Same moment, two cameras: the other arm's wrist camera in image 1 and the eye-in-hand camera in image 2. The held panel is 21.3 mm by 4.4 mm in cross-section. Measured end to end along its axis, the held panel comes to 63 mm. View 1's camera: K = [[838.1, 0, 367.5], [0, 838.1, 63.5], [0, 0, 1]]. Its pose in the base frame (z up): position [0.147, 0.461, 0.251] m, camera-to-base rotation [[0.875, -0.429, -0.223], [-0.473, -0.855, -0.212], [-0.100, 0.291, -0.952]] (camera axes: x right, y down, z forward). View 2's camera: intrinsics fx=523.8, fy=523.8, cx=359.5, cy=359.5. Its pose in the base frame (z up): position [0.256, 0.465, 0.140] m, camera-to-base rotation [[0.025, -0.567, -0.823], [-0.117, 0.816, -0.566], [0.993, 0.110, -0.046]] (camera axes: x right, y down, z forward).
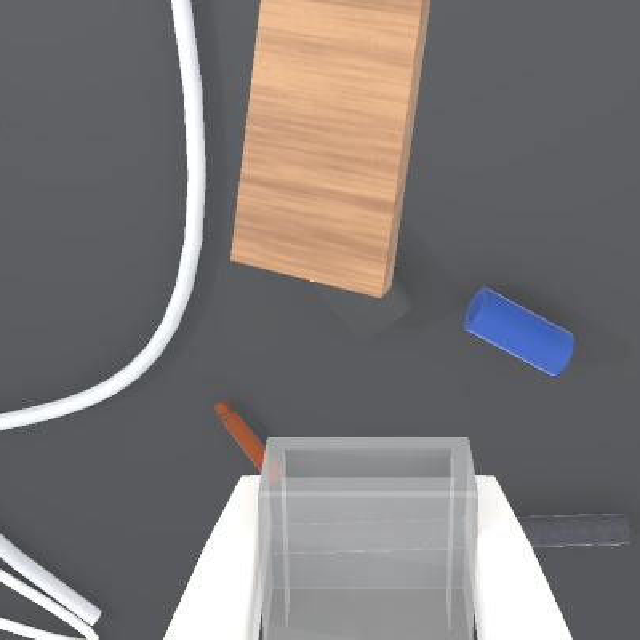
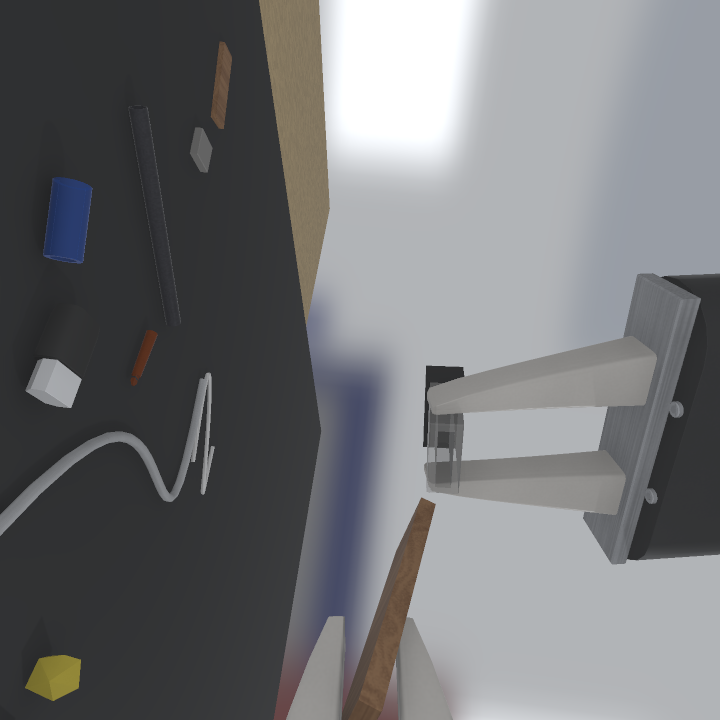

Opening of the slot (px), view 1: (367, 463)
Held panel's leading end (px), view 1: (309, 274)
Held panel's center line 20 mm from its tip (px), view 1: (328, 126)
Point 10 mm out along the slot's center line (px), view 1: (367, 396)
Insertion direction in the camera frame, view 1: [0.00, 0.96, 0.26]
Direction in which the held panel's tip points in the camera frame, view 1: [-0.13, 0.99, 0.11]
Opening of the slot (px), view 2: (444, 460)
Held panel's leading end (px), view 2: (415, 528)
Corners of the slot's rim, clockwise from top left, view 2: (438, 431), (454, 432), (450, 488), (435, 487)
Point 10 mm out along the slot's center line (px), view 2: (445, 480)
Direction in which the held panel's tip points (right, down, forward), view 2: [0.28, -0.32, 0.91]
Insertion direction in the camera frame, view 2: [0.12, -0.45, 0.89]
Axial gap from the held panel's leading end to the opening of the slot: 22 mm
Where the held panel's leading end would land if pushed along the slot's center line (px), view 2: (417, 477)
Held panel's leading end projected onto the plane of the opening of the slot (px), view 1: (312, 419)
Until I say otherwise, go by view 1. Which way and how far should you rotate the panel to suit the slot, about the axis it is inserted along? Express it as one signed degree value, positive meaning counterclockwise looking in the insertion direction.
+19°
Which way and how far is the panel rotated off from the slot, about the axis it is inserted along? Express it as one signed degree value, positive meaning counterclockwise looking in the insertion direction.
-19°
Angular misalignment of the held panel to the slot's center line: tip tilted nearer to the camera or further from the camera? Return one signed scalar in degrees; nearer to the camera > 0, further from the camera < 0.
9
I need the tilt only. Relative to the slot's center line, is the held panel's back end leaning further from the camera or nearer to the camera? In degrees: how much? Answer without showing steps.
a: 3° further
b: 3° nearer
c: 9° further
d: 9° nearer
c
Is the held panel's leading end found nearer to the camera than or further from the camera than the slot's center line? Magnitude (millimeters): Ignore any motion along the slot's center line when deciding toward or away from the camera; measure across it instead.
9 mm further
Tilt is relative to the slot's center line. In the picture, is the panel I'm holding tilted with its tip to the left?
Yes
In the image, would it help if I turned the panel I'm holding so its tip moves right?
Yes
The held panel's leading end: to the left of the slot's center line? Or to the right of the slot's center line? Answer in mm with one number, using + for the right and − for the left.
-7
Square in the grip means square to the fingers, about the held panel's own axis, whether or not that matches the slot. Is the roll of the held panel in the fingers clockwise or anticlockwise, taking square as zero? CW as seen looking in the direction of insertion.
Clockwise
